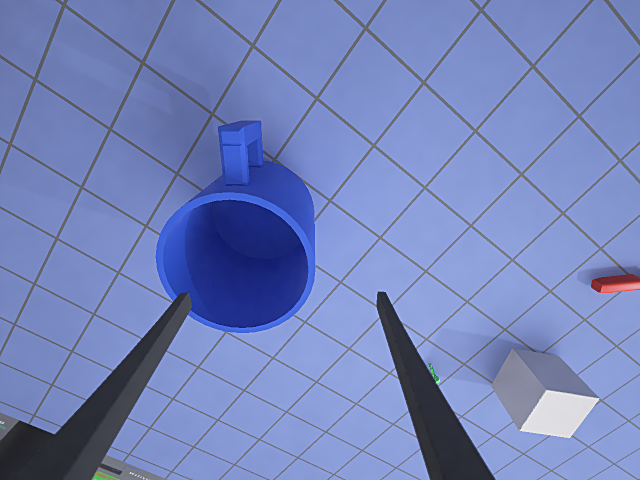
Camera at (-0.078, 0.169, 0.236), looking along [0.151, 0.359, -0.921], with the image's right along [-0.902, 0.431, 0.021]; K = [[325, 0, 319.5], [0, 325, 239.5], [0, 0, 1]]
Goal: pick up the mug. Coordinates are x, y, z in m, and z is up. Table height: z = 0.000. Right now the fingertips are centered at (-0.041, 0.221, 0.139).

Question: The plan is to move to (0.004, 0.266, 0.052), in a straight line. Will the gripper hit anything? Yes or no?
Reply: Yes

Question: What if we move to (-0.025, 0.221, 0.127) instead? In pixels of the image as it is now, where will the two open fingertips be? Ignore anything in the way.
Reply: (168, 296) and (334, 295)

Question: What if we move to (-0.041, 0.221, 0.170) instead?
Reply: (149, 366) and (398, 363)
